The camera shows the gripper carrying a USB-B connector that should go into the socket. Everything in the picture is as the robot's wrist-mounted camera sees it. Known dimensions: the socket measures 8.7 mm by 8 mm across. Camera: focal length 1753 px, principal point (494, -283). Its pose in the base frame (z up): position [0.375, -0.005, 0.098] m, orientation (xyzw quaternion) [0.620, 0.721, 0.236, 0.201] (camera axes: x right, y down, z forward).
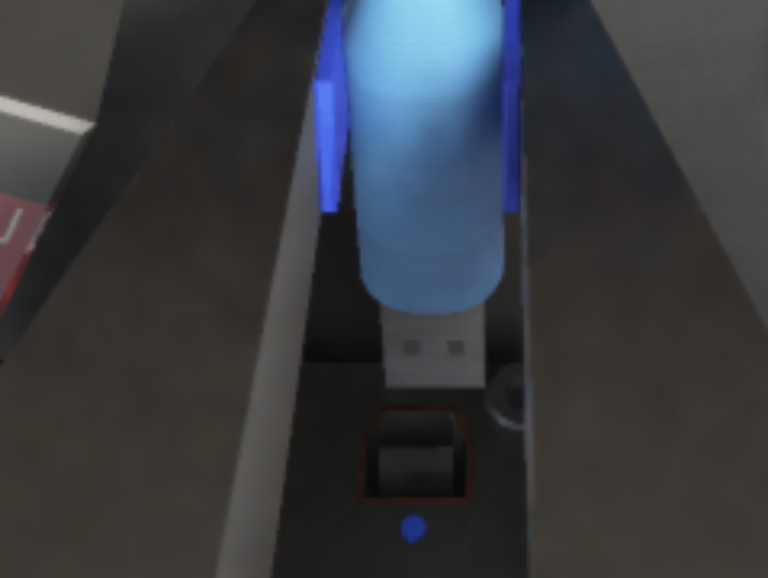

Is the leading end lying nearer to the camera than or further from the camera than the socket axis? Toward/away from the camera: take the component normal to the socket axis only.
Further
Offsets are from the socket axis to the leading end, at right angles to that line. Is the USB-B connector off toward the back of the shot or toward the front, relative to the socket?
Toward the back
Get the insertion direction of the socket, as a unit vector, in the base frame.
[0.99, 0.15, 0.00]
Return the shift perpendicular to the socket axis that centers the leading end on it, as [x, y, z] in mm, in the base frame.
[0.3, -1.9, 2.2]
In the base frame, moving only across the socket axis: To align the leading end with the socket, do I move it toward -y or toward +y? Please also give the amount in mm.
-y, 1.9 mm
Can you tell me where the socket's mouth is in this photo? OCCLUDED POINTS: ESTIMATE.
(416, 453)
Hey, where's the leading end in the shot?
(436, 349)
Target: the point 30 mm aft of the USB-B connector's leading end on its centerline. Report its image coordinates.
(426, 106)
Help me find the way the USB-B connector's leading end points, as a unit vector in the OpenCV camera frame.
[0.01, 0.81, 0.59]
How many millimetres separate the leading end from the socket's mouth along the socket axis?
11.9 mm
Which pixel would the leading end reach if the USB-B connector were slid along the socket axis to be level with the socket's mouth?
(439, 430)
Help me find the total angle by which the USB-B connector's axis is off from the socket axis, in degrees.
1°
